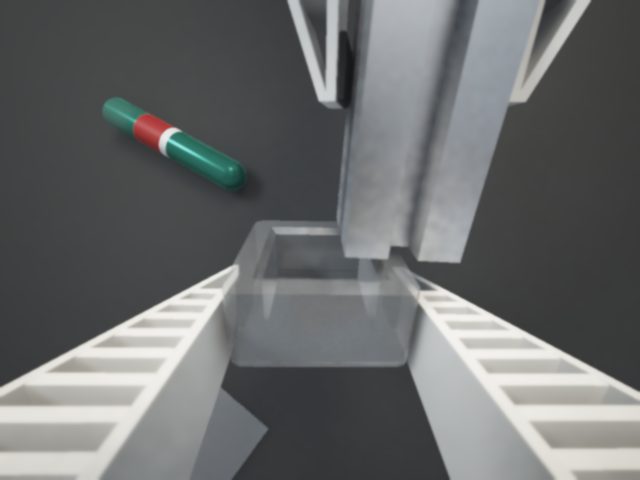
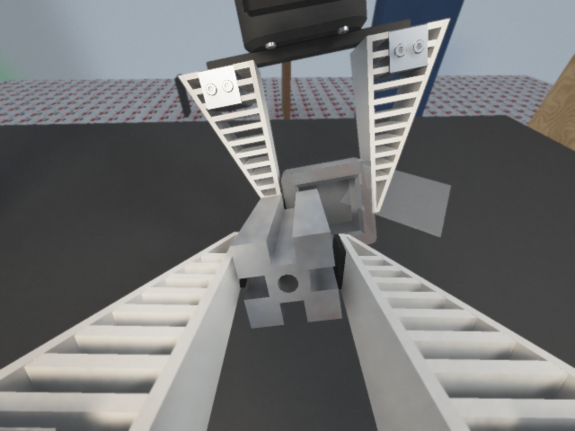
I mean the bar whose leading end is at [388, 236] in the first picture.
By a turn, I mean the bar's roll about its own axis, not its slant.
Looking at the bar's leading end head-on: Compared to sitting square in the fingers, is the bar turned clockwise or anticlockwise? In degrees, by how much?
11° clockwise
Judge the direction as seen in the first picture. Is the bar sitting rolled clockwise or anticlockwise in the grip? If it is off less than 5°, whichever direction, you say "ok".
Anticlockwise
